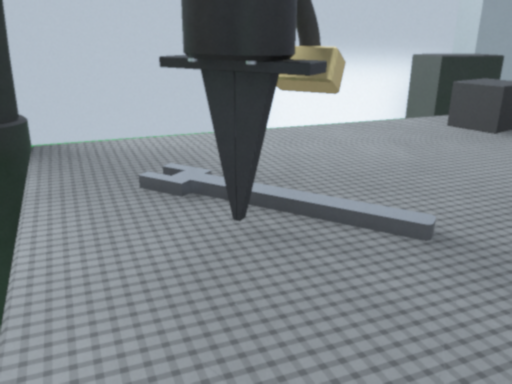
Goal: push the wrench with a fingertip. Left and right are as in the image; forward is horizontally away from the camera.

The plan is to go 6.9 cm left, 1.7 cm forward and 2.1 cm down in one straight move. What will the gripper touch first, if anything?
The table
